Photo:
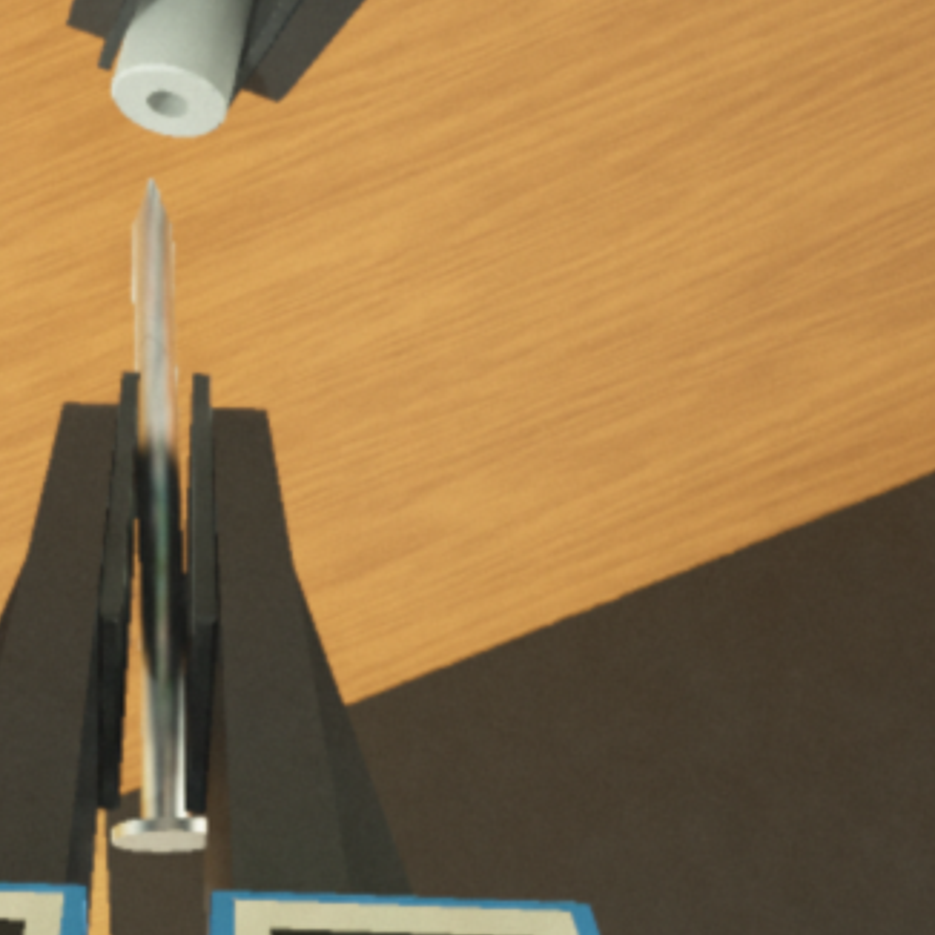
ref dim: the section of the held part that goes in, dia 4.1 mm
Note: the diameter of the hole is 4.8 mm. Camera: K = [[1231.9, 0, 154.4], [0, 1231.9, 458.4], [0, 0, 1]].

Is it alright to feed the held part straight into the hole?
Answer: Not yet. Tilt the held part's tail end 12 deg left and 12 deg farther from the camera, pivoting on its tip. Move the held part 2.2 mm farther from the camera. Then push it straight in.
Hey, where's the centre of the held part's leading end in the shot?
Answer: (151, 180)
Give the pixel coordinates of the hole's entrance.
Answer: (168, 104)
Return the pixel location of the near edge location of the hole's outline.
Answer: (171, 92)
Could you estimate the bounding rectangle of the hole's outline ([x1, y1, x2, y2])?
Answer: [146, 90, 189, 117]
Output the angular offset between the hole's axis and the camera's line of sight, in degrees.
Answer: 57
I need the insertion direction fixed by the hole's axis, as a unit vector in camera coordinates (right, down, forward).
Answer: [0.22, -0.93, 0.29]
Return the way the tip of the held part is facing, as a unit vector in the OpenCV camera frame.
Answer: [-0.02, -0.89, 0.46]
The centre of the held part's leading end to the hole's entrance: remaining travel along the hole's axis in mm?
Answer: 10.8 mm
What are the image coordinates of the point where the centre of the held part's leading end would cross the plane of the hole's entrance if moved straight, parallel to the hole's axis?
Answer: (173, 94)
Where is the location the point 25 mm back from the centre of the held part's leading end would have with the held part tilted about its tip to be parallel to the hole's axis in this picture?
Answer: (96, 399)
